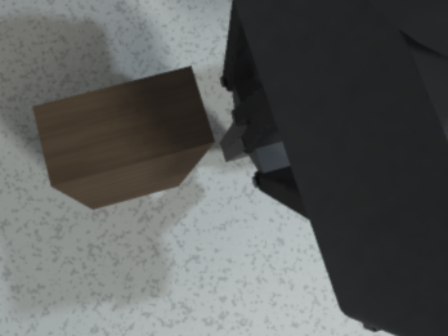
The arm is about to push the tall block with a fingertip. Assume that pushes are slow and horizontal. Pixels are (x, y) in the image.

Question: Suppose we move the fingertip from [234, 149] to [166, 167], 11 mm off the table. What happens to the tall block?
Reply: It slides along with almost no turn.
